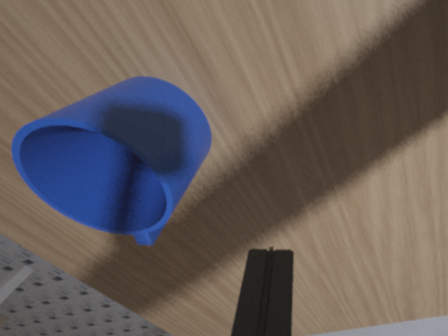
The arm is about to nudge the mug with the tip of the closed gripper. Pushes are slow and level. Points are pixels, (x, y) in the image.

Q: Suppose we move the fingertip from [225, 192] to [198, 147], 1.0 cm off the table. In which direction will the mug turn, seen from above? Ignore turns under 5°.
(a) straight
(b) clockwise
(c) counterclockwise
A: c
